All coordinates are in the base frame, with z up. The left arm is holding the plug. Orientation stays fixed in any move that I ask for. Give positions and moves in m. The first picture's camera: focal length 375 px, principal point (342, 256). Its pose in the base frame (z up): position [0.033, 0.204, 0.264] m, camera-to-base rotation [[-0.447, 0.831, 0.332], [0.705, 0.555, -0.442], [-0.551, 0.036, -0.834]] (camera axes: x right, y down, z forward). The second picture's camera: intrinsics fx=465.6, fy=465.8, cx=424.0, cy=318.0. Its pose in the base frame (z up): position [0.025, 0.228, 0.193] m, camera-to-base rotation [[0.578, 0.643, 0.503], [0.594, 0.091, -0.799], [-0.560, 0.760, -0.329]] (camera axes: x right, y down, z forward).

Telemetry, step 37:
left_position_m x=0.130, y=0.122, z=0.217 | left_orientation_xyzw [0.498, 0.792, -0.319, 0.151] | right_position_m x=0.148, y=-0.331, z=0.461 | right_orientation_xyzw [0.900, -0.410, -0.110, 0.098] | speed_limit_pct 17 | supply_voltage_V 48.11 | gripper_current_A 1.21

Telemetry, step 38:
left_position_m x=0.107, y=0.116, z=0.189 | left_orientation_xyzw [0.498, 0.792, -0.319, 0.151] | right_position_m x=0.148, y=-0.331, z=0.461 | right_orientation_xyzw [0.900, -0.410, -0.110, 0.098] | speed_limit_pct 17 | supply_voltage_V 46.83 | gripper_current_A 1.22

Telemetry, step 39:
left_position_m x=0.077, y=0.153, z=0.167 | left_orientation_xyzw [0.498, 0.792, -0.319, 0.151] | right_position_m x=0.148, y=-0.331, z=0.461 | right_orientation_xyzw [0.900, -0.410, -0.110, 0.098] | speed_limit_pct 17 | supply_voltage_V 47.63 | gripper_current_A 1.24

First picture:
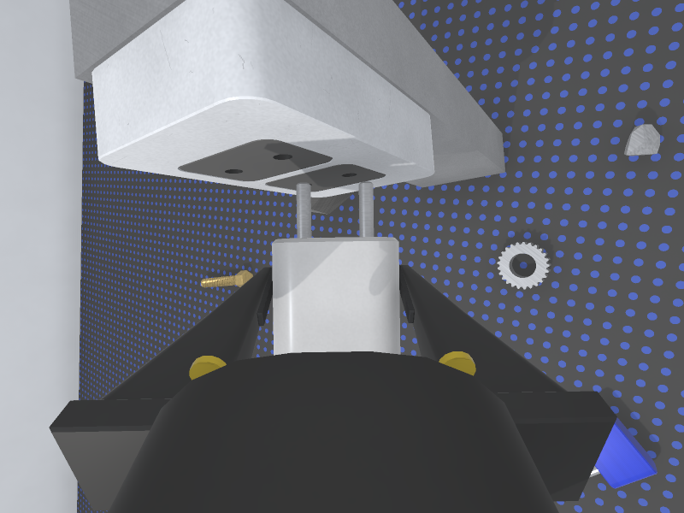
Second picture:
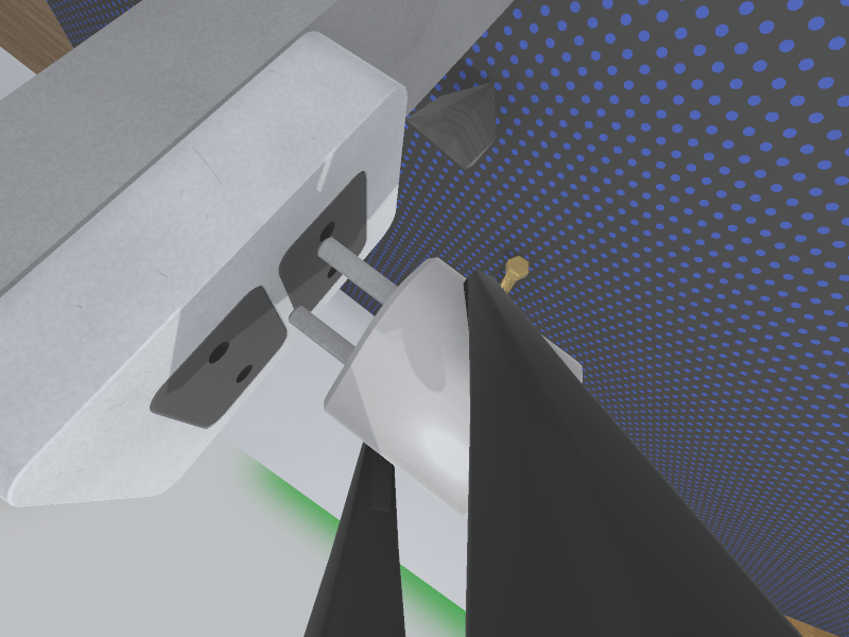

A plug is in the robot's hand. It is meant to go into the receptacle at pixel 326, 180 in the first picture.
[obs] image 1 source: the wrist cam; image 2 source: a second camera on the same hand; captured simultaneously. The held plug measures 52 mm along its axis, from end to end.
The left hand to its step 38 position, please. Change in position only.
x=0.030, y=-0.037, z=0.022

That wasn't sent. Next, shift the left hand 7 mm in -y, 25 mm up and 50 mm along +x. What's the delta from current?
x=0.050, y=-0.007, z=0.025

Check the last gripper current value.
1.24 A
